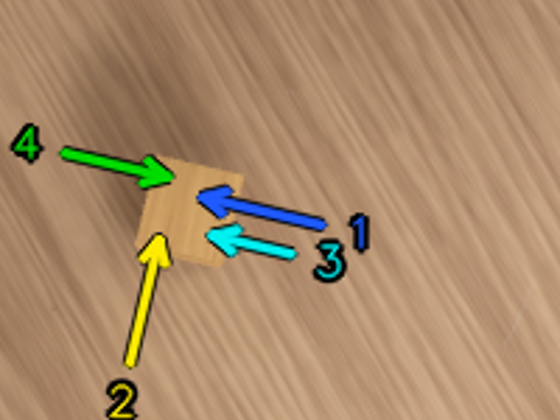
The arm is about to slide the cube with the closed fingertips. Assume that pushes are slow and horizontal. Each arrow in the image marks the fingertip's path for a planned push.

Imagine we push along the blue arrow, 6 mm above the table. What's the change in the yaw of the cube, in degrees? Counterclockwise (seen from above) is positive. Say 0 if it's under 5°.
33
